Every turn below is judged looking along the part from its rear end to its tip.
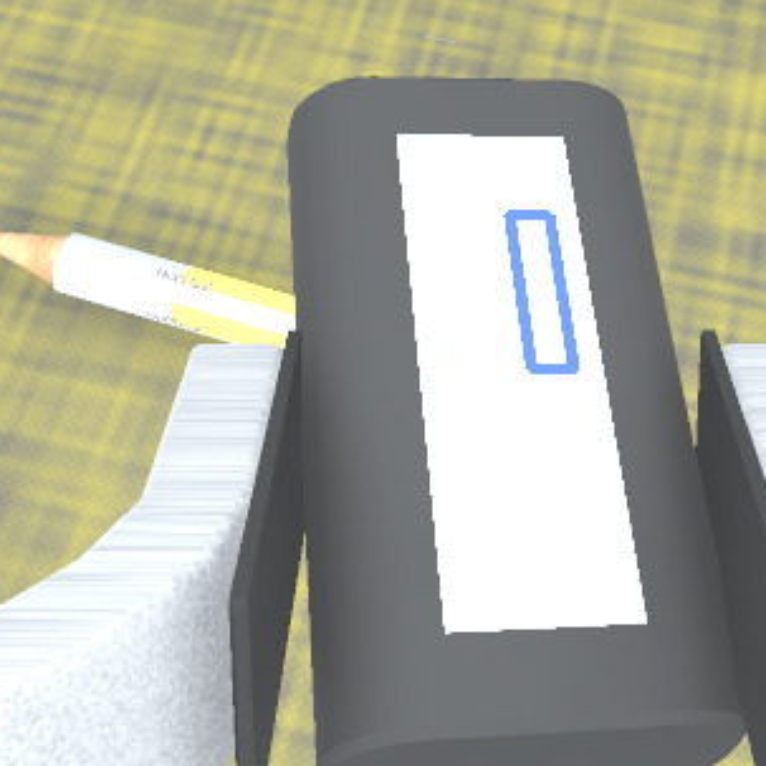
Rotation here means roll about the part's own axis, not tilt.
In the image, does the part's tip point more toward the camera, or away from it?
away
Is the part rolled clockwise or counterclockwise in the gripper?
clockwise
